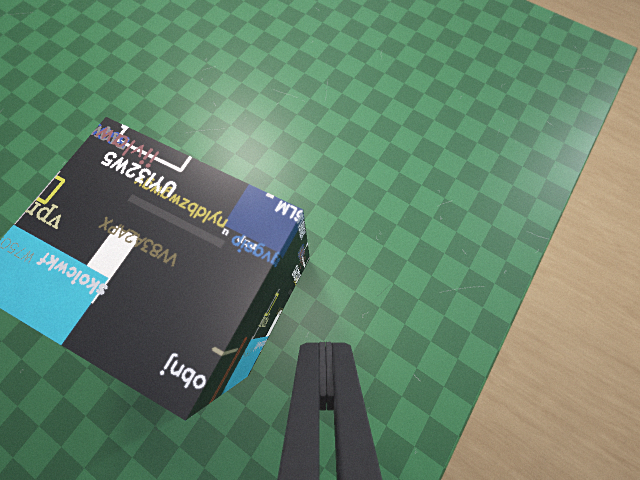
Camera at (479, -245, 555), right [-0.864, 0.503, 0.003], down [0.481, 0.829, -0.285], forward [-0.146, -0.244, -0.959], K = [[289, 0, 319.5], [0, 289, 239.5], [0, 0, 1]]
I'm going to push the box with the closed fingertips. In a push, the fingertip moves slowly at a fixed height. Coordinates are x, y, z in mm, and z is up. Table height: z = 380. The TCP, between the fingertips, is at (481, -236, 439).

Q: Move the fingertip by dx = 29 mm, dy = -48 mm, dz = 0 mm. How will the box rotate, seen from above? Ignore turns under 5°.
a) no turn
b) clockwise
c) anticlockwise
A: a
